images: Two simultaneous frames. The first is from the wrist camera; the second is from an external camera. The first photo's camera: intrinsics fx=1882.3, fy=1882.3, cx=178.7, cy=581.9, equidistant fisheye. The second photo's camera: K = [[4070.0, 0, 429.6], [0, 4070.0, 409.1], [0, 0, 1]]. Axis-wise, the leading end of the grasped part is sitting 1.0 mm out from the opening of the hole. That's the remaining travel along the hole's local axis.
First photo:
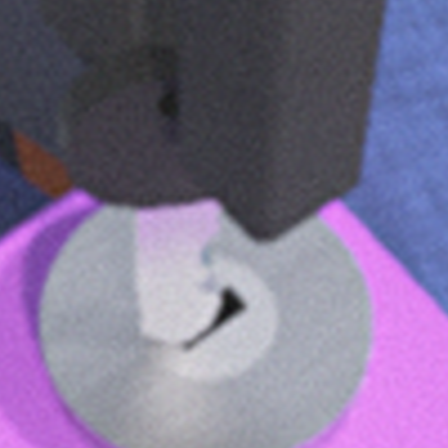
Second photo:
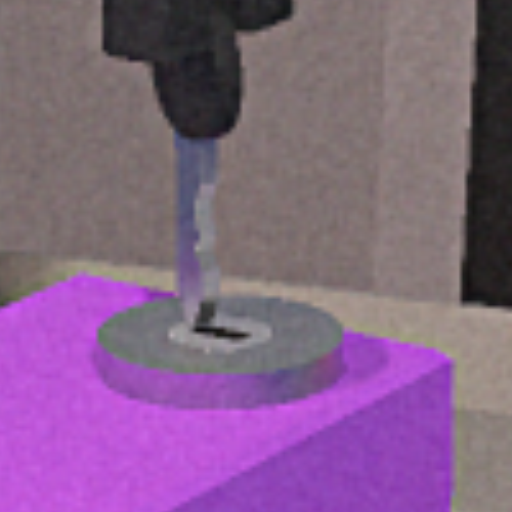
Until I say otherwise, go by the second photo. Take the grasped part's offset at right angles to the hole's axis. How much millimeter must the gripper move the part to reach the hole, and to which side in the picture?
2.6 mm to the right

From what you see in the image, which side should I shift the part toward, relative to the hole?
The right

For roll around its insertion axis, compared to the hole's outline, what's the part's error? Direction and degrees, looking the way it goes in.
Clockwise 27°

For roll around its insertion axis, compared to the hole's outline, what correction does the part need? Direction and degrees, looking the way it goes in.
Counterclockwise 27°

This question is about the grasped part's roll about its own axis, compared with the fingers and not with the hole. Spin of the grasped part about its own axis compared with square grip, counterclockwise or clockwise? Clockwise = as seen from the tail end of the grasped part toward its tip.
clockwise

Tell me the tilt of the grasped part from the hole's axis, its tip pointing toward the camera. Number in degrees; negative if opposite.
0

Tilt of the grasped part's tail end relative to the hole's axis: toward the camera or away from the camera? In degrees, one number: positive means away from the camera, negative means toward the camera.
0

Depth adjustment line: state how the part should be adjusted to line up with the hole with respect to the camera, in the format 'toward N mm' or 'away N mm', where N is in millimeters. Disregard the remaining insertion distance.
toward 2.0 mm
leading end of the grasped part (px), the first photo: [178, 330]
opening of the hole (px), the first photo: [207, 317]
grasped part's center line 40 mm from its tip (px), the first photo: [178, 75]
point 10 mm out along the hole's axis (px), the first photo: [209, 263]
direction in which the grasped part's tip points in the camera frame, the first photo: [0.00, 0.35, 0.94]
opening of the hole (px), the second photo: [220, 333]
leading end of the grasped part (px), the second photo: [199, 320]
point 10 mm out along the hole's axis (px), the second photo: [219, 257]
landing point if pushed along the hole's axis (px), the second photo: [199, 328]
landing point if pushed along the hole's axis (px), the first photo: [178, 335]
